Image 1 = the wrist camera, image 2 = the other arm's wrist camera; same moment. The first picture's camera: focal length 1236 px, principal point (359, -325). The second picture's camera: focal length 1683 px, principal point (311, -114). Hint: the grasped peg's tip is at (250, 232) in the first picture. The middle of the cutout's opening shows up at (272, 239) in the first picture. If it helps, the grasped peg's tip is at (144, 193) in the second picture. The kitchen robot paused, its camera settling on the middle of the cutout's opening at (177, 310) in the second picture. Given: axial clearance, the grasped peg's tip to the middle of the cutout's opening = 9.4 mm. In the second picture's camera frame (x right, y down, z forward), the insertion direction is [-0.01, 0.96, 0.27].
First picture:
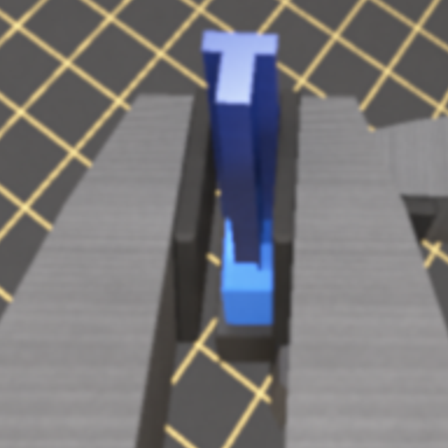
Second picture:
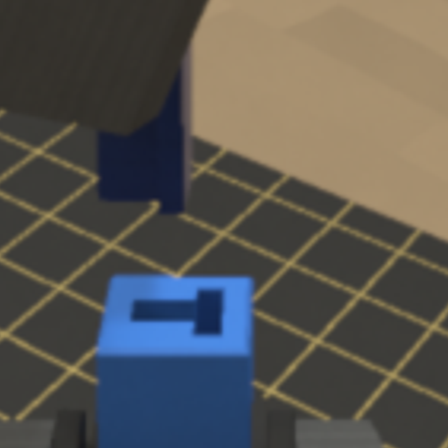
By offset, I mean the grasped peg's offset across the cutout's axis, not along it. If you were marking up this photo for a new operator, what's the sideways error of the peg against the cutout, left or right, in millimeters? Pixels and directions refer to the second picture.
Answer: Left, 2.5 mm
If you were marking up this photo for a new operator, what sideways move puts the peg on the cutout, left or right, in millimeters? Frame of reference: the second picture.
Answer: Right, 2.5 mm
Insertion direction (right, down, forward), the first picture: [-0.03, 0.71, 0.71]
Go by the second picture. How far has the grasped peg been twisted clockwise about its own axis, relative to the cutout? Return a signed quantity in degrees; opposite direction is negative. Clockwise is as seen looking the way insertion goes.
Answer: 2.6
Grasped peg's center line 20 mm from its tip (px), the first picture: (244, 161)
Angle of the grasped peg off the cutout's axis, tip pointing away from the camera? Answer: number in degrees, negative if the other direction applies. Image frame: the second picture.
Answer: 0.0
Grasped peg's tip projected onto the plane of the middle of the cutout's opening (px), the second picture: (146, 295)
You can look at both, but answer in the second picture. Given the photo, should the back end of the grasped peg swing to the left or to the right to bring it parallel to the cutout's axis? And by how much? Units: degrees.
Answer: 0.0°
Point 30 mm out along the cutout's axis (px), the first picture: (267, 135)
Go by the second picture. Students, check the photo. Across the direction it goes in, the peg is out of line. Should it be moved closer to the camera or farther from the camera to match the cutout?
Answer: Closer
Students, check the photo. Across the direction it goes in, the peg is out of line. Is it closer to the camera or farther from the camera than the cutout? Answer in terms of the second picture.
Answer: Farther
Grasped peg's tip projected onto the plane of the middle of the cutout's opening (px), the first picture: (252, 261)
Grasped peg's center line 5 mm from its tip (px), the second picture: (143, 137)
